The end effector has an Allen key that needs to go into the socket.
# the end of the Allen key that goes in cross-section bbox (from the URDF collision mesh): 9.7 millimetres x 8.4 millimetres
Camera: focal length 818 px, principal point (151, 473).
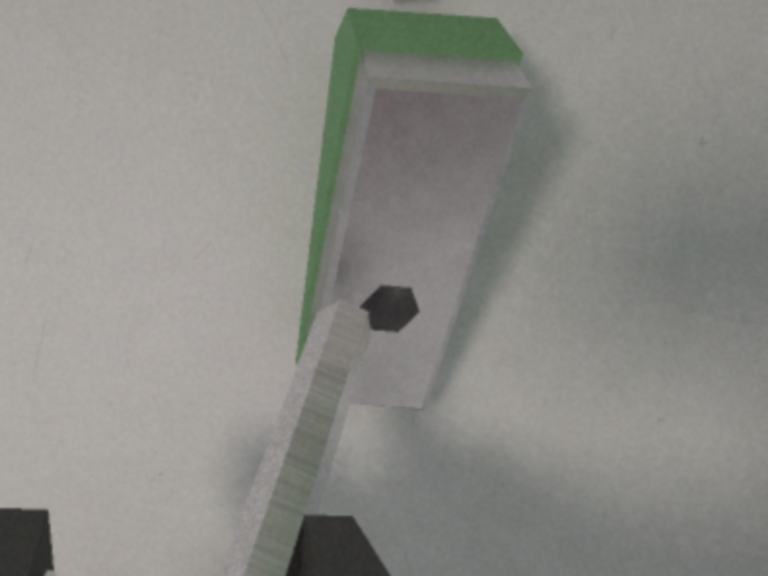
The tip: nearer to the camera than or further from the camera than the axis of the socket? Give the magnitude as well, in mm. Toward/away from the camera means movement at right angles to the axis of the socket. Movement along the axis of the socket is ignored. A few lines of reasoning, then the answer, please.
Tip at (344, 322), socket at (389, 309)
Gap along the axis ≈ 8.0 mm
Pushed straight in, it lands at (341, 297)
Its miss has a component of 21.0 px nearer to the camera
Scale that way ≈ 4.94 px/mm
Offset = 21.0 / 4.94 = 4.3 mm
Answer: Nearer, 4.3 mm
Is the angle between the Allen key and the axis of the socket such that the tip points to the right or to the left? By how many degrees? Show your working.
Tip at (344, 322)
50 mm back along its center line: (264, 559)
If it were straight, that would be at (370, 542)
The difference has a component of 109.8 px to the left
At about 7.96 px/mm, that's 109.8 / 7.96 = 13.8 mm
Its tail end leans asin(13.8 / 50) = 16° that way, so its tip points to the right
Answer: Right, 16 deg
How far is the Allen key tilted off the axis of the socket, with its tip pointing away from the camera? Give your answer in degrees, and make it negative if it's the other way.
-4
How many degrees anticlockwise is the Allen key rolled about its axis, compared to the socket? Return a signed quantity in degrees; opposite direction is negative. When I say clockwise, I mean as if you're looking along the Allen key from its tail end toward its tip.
-12
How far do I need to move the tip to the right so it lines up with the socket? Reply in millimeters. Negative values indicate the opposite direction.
7.6
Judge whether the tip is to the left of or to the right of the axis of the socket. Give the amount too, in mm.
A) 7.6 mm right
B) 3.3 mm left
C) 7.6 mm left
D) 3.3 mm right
C
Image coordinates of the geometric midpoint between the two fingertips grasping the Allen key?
(174, 542)
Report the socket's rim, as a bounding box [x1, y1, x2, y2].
[360, 285, 419, 332]
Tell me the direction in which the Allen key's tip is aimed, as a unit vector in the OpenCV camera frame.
[0.35, -0.73, 0.59]
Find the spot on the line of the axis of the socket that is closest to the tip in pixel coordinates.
(394, 334)
